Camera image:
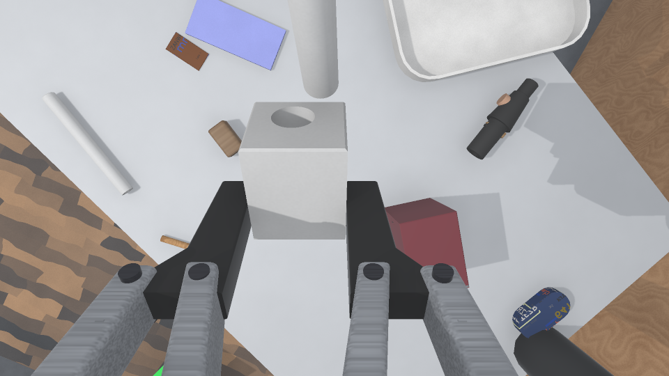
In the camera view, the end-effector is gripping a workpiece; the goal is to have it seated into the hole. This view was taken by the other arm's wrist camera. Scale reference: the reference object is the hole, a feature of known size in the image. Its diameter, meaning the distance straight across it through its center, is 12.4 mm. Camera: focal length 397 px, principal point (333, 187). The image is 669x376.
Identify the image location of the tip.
(320, 83)

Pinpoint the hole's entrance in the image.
(293, 116)

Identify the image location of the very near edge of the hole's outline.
(292, 127)

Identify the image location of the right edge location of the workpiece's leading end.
(338, 81)

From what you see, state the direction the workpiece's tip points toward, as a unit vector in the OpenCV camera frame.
[0.03, 0.30, 0.95]

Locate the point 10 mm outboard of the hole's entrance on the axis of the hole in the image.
(290, 83)

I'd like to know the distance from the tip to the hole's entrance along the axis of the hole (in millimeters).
4.9 mm

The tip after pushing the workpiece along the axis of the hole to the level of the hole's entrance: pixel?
(321, 98)

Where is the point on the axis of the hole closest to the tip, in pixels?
(291, 100)

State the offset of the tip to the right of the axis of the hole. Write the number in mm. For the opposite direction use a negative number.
8.5

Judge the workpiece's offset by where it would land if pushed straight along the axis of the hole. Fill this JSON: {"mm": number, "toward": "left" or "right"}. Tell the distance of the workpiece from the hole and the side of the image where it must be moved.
{"mm": 8.5, "toward": "left"}

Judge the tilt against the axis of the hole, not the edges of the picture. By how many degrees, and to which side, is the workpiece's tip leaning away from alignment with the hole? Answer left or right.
4 degrees, right

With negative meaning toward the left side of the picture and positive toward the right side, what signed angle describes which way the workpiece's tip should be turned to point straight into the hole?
-4°

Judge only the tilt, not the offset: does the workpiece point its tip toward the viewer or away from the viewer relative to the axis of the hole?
Away

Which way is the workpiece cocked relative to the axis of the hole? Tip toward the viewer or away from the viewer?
Away

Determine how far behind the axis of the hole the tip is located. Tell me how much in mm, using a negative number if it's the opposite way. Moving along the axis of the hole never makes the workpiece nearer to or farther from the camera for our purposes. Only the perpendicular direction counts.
11.1

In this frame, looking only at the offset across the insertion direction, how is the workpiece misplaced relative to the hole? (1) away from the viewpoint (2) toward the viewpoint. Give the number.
1
